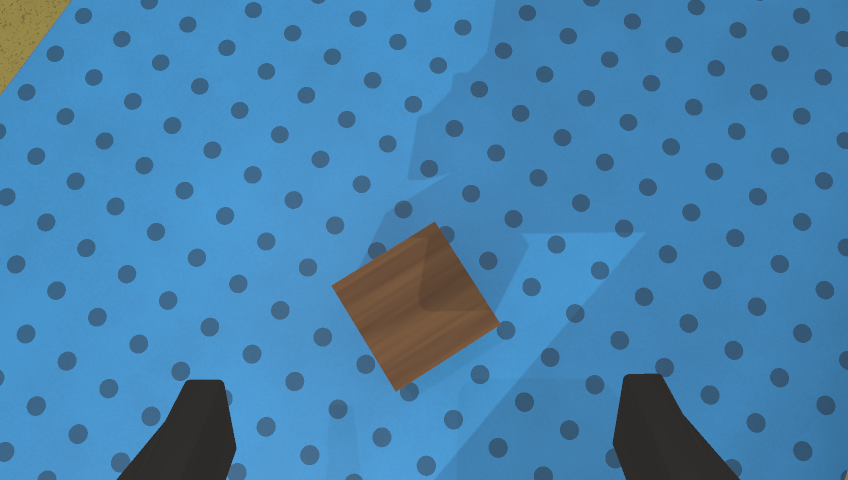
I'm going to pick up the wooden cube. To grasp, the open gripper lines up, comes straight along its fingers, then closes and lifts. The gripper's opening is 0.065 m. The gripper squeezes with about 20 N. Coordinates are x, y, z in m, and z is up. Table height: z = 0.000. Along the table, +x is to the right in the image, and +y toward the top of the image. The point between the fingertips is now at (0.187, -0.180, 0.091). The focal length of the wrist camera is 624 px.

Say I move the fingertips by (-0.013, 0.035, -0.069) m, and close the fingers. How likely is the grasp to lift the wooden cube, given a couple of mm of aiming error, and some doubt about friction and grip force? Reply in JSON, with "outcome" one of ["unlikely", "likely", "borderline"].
{"outcome": "borderline"}
